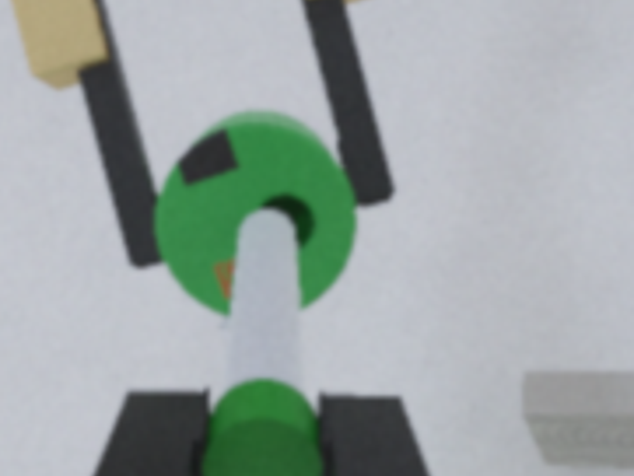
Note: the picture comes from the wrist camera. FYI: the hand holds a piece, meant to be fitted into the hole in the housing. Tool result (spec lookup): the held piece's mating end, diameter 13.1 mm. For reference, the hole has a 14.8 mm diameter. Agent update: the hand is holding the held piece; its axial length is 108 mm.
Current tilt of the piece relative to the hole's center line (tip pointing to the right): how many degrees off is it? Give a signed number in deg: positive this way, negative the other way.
0.1
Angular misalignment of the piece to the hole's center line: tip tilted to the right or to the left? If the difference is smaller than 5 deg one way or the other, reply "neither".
neither
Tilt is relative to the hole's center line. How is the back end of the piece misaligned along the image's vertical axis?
Tilted down
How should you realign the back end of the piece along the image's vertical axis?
Tilt it up
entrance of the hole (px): (284,224)
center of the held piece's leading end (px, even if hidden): (267,235)
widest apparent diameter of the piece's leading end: 50 px
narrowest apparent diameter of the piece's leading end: 47 px
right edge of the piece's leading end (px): (291,235)
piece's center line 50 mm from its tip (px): (265,311)
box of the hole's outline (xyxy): [255, 195, 314, 253]
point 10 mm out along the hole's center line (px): (285,231)
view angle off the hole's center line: 9.6 deg
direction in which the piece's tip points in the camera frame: [0.03, -0.35, 0.94]
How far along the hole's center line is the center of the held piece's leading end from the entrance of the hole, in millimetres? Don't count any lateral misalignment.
Unclear when looking along the axis: roughly 0 to 16 mm. A side view would settle it.
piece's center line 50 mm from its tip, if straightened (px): (266,282)
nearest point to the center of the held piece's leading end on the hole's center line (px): (285,232)
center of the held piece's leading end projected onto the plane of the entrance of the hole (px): (267,228)
